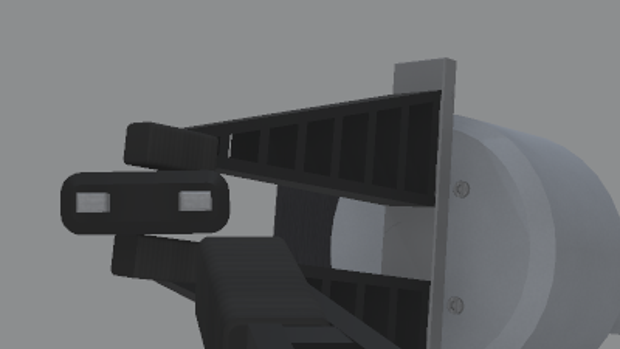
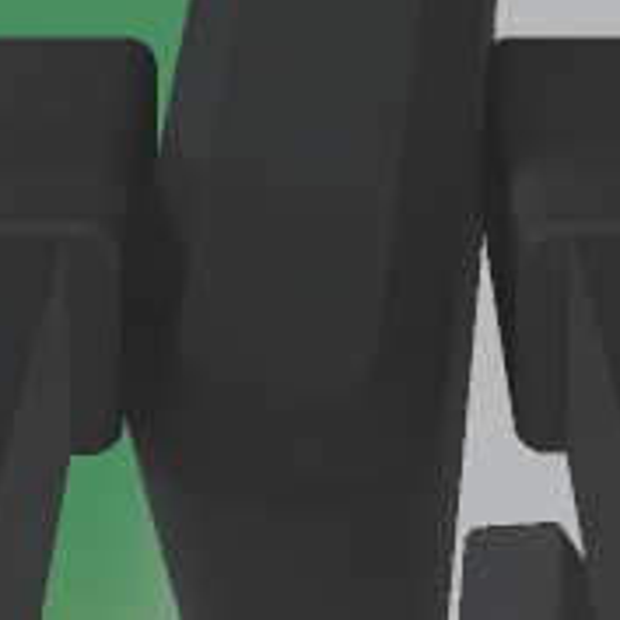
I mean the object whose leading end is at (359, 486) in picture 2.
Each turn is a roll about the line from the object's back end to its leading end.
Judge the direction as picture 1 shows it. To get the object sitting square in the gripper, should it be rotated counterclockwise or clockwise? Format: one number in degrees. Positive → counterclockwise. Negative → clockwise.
-8

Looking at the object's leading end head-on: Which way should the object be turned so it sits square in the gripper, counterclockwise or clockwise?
Clockwise

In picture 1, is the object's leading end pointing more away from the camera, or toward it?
Toward

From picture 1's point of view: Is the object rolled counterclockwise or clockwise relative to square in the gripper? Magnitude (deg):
Counterclockwise, 8 degrees
